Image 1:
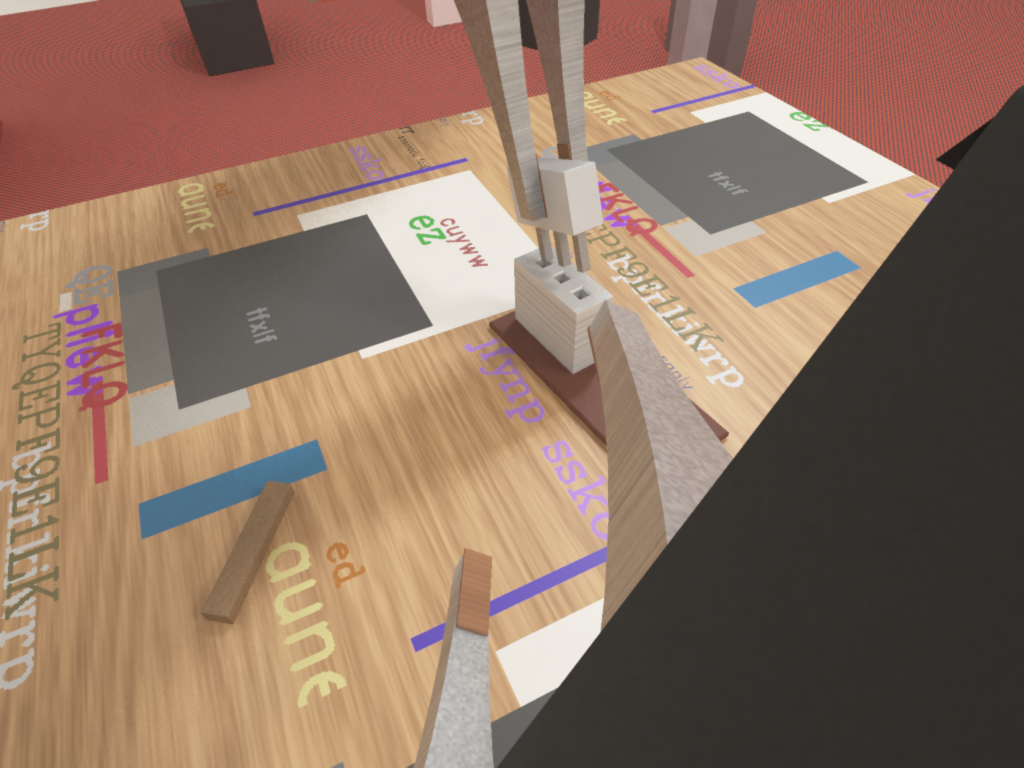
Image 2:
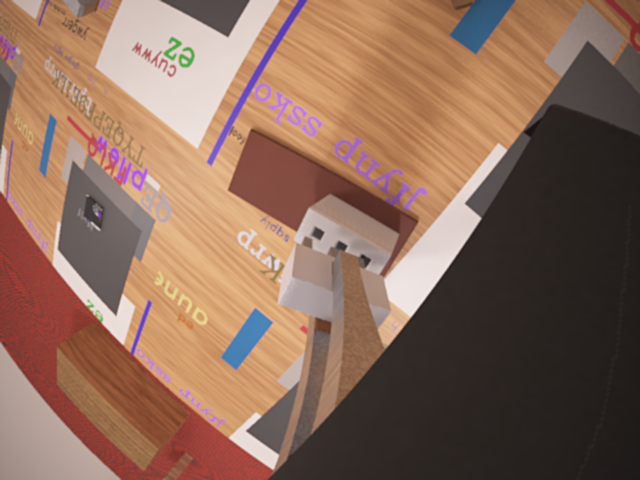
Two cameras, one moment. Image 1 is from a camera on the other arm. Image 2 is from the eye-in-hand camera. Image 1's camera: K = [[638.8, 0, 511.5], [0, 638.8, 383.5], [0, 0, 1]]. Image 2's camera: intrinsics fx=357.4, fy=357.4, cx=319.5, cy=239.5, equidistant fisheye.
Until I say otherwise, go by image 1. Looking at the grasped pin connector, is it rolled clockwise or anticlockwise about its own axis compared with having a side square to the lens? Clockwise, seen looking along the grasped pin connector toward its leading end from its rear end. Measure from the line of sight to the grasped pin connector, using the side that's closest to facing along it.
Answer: Anticlockwise

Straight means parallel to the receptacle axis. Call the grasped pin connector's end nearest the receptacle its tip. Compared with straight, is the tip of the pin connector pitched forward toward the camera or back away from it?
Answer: The tip is pitched forward toward the camera.

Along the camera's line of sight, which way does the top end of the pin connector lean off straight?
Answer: Away from the camera

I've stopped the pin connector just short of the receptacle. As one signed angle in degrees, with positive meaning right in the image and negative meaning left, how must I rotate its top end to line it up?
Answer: 11°

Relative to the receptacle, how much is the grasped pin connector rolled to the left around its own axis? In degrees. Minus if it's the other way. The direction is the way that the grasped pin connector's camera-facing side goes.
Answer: 0
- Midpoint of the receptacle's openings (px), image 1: (561, 276)
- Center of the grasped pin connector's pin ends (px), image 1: (565, 264)
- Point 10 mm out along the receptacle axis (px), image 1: (562, 255)
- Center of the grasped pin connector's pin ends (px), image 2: (333, 251)
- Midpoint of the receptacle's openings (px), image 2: (340, 247)
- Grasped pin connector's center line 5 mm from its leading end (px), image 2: (333, 257)
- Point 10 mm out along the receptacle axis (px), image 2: (334, 255)
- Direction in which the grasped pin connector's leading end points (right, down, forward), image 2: [0.01, -0.49, 0.87]
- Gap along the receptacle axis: 6.9 mm
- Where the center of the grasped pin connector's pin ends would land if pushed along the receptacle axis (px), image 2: (337, 245)
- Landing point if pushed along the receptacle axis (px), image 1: (564, 279)

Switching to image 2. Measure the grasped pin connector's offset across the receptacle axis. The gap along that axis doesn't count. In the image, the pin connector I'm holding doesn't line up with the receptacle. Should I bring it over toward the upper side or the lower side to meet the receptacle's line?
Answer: lower

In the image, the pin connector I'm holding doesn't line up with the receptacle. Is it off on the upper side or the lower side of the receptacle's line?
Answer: upper

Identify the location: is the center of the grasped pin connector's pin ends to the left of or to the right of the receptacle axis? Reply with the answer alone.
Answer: Left
